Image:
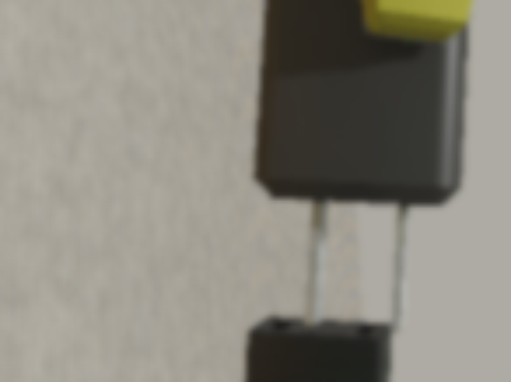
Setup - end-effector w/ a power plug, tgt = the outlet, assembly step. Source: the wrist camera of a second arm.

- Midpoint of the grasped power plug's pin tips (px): (355, 326)
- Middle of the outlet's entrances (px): (322, 326)
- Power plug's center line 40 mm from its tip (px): (369, 61)
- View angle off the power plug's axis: 82.1 degrees
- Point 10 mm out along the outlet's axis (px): (325, 259)
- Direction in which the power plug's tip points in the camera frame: [-0.05, 0.99, -0.09]
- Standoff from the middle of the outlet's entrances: 0.3 mm
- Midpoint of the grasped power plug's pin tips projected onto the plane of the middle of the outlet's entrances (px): (355, 328)

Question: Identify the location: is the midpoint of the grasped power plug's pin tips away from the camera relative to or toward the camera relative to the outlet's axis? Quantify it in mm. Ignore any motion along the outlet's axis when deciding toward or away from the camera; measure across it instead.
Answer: Can't tell exactly from this view: somewhere between 11.0 mm toward and 1.0 mm away. A closer look or another angle would help.

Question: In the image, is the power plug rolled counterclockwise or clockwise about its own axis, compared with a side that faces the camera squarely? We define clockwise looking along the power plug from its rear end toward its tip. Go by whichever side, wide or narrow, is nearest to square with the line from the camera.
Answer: Clockwise

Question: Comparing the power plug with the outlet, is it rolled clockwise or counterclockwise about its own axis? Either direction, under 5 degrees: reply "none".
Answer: none

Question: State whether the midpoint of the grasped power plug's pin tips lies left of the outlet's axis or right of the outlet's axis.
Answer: Right

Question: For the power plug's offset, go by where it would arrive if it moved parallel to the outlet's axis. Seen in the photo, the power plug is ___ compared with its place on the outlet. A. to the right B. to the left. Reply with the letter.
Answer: A

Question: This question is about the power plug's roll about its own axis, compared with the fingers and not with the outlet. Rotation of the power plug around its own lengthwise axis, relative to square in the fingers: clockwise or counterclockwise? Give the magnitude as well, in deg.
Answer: Clockwise, 21.2 degrees
